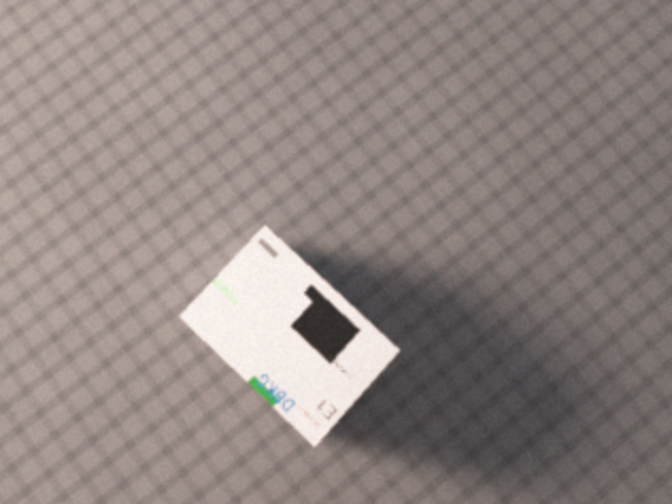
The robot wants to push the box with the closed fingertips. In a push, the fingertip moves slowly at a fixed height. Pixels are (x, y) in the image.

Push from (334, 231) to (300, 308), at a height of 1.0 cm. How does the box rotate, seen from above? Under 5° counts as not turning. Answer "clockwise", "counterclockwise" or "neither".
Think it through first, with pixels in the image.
In the image, it goes mostly down.
The center of mass is at (289, 334).
The push's line passes through the center of mass.
Pushing down, through the center of mass, slides it with almost no turn.
Answer: neither
